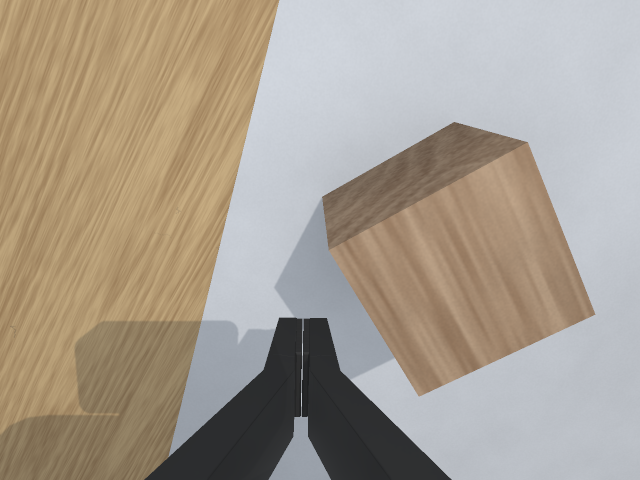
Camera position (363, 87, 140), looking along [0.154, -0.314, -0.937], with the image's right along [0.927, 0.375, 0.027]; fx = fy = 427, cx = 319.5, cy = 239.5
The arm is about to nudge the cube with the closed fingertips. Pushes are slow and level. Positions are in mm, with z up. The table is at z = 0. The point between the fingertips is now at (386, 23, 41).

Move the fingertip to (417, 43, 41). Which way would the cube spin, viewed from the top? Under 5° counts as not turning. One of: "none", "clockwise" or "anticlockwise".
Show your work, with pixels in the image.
The push goes from (302, 348) to (437, 324).
In the image, it goes mostly right.
The center of mass is at (438, 246). Projected to the push's height, it's at (457, 270).
The push's line passes below the center of mass.
Pushing right, below the center of mass, turns it counterclockwise.
Answer: anticlockwise

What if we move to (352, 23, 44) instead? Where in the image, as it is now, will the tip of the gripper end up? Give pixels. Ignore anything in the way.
(178, 314)

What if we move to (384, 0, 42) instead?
(265, 411)
